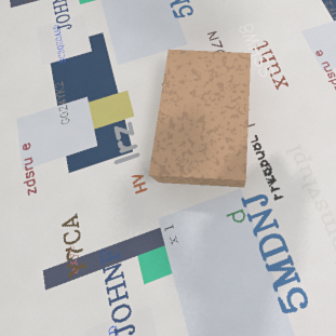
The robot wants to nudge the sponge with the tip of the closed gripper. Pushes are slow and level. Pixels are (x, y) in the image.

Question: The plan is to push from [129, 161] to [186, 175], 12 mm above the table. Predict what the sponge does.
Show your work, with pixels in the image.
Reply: In the image, it goes mostly right.
The center of mass is at [205, 116].
The push's line passes below the center of mass.
Pushing right, below the center of mass, turns it counterclockwise.
Answer: It slides, and turns counterclockwise by about 30° (seen from above).
